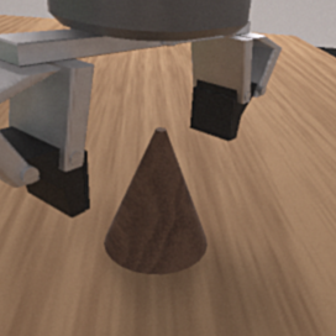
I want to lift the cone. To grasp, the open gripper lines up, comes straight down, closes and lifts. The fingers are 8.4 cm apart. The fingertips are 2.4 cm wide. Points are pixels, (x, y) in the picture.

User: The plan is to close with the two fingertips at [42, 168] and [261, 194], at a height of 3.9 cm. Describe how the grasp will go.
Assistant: It slips out as the fingers close.
